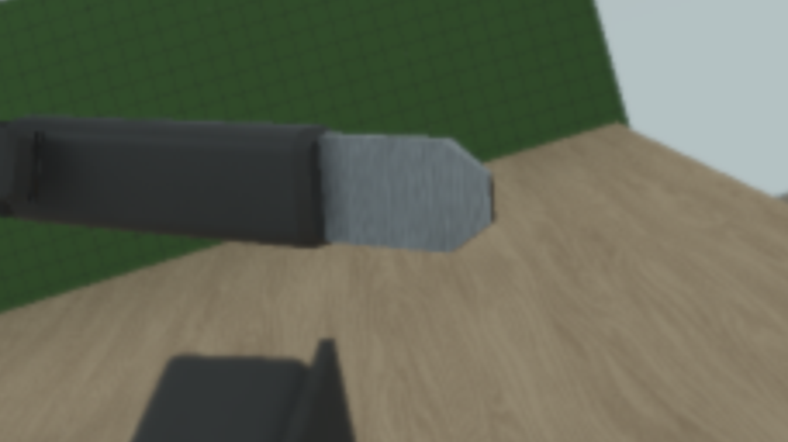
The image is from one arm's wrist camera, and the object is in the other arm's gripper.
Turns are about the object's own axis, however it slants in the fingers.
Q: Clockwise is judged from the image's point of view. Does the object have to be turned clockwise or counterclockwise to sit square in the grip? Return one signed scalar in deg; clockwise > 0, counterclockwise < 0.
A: +15
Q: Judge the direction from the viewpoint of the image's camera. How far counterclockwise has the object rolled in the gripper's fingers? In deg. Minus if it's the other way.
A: +15
